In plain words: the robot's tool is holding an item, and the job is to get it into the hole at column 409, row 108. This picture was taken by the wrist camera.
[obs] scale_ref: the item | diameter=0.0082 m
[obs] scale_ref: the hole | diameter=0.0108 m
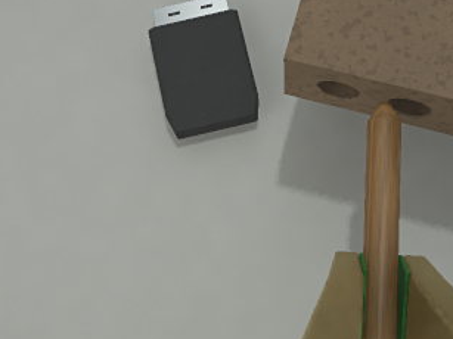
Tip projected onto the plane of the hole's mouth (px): (386, 97)
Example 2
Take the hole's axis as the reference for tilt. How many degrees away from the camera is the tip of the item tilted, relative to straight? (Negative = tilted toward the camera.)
-5°
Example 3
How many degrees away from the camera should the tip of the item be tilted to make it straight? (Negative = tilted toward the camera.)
5°
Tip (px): (384, 103)
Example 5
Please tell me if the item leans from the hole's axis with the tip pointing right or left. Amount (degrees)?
12 degrees left
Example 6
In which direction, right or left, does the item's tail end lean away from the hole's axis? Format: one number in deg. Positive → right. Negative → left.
+12
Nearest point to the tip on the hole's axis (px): (407, 113)
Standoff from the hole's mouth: 1.5 mm
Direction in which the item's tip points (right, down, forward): [0.06, -0.98, 0.21]
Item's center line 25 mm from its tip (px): (382, 205)
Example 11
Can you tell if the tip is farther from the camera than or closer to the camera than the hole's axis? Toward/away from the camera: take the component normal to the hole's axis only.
Closer
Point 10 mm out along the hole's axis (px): (400, 145)
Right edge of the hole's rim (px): (430, 113)
